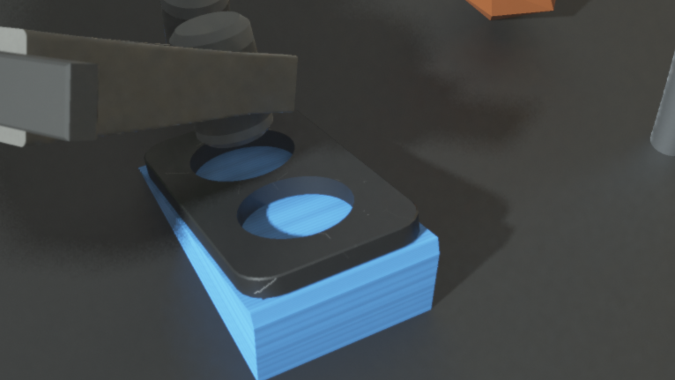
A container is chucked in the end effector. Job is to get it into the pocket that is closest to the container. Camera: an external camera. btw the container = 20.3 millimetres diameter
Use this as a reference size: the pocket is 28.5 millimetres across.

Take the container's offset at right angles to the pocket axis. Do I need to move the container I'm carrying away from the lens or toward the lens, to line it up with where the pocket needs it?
I need to move it away from the lens.
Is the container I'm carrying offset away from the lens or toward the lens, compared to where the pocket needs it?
It's offset toward the lens.
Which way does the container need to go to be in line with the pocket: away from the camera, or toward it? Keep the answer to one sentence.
It needs to go away from the camera.
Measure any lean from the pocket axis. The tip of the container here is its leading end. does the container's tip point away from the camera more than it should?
no
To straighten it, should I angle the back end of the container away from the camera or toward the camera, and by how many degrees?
Toward the camera, 3 degrees
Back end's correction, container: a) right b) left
a
